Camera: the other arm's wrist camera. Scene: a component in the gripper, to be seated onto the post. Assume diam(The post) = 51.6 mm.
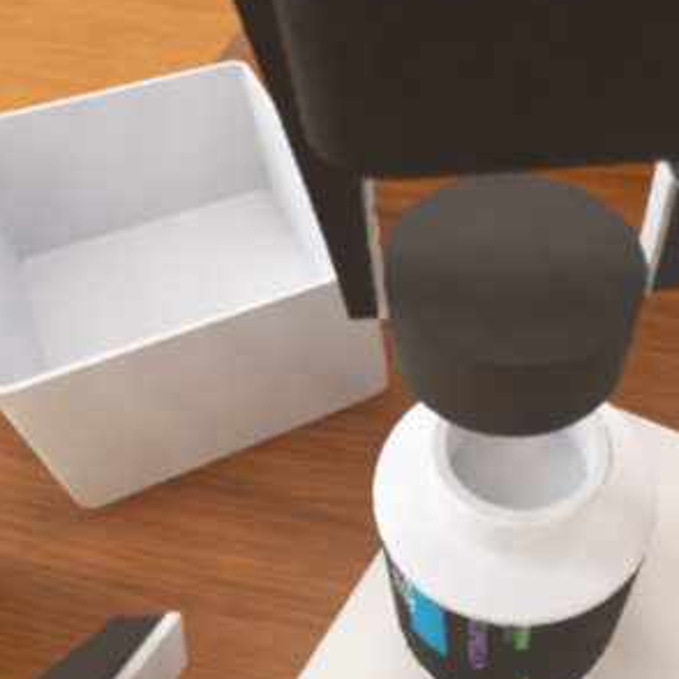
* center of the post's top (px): (520, 442)
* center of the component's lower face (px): (510, 338)
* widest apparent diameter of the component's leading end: 234 px
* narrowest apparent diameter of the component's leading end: 183 px
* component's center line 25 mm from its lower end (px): (516, 265)
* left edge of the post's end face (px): (432, 435)
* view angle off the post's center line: 33°
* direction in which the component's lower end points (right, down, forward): [-0.05, 0.59, 0.81]
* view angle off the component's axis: 39°
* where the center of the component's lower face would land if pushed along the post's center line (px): (504, 427)
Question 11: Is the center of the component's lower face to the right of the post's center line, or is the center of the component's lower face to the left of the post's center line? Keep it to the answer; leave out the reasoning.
left
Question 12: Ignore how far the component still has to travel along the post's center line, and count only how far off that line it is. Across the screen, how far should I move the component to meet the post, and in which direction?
4.8 mm to the right
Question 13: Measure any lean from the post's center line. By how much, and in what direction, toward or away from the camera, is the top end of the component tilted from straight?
2° toward the camera
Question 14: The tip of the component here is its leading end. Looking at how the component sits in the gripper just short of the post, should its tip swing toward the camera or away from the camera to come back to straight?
Its tip should swing 2° toward the camera.
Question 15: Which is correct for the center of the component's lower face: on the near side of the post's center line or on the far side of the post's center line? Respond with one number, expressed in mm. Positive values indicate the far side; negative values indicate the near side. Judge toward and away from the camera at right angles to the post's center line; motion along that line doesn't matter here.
4.5
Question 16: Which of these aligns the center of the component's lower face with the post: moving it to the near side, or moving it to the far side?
near side
